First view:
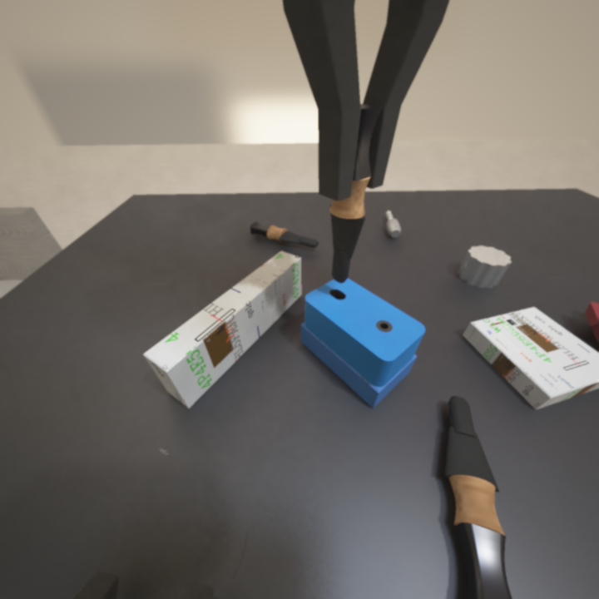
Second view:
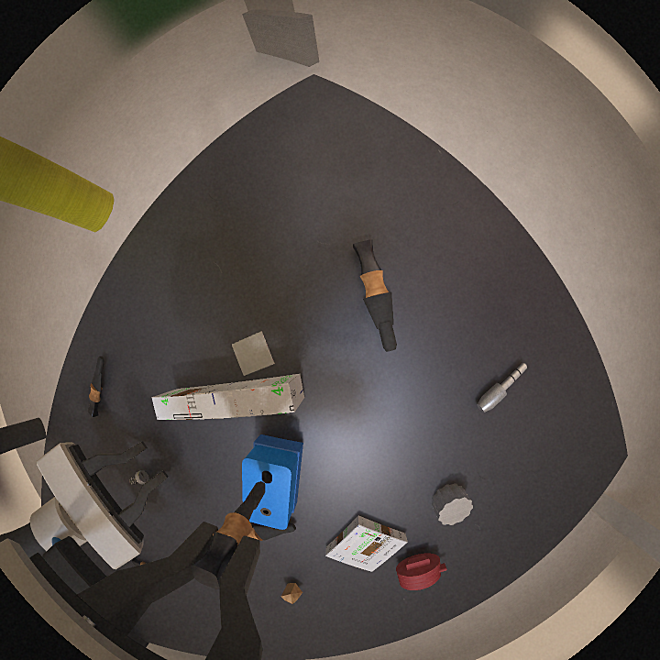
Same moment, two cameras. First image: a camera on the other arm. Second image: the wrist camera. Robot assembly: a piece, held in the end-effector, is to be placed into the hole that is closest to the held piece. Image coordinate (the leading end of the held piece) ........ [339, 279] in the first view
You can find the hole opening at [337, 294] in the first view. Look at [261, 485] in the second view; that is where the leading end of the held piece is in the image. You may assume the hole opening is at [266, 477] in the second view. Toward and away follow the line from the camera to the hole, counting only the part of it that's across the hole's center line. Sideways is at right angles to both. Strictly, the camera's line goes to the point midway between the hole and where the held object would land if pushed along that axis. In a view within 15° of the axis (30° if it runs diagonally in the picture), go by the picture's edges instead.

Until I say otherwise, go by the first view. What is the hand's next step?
It's lined up and straight, so guide it straight in.

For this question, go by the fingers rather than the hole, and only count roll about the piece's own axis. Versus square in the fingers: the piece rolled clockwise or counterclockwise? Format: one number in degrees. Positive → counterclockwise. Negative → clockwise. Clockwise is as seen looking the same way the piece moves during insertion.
0.0

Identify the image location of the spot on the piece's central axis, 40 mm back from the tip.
[347, 208]

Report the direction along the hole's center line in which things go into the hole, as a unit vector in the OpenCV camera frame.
[0.01, 0.75, 0.66]

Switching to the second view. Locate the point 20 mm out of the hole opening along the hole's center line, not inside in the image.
[257, 494]

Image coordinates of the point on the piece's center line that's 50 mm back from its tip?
[229, 538]

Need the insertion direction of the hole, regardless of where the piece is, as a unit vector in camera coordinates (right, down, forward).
[0.08, 0.00, 1.00]

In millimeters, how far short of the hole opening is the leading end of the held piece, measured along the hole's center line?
10.5 mm

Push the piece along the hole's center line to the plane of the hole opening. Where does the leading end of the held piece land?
[266, 477]

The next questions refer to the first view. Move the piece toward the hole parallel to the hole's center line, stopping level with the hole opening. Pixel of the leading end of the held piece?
[337, 294]
